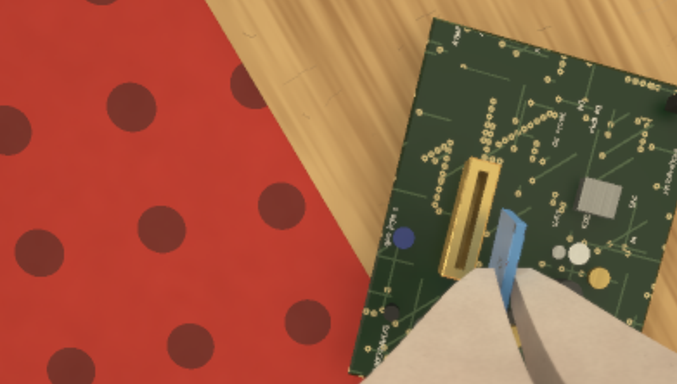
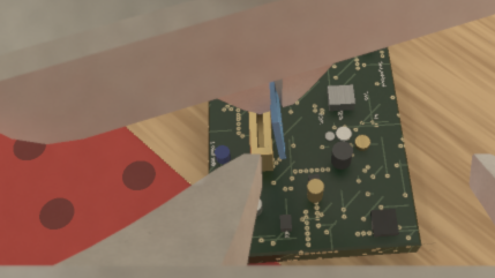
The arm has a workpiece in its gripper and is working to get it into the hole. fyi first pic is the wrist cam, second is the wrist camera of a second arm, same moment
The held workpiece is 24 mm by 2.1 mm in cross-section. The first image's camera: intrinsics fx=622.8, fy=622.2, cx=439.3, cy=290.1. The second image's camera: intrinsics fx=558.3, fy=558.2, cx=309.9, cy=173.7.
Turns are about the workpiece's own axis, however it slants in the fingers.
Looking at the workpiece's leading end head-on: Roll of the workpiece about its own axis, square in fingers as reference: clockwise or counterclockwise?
counterclockwise

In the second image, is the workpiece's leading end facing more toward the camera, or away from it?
away

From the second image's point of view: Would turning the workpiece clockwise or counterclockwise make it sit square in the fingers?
counterclockwise

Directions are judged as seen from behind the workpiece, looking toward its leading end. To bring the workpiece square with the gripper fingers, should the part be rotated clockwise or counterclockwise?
counterclockwise
